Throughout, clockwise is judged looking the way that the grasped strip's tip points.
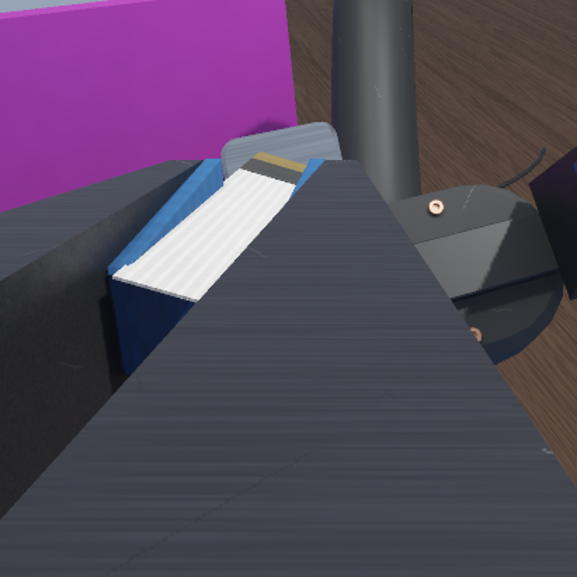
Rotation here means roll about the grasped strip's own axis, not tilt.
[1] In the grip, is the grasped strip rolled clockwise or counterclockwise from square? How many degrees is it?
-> 17° clockwise
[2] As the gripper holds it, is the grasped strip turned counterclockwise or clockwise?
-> Clockwise
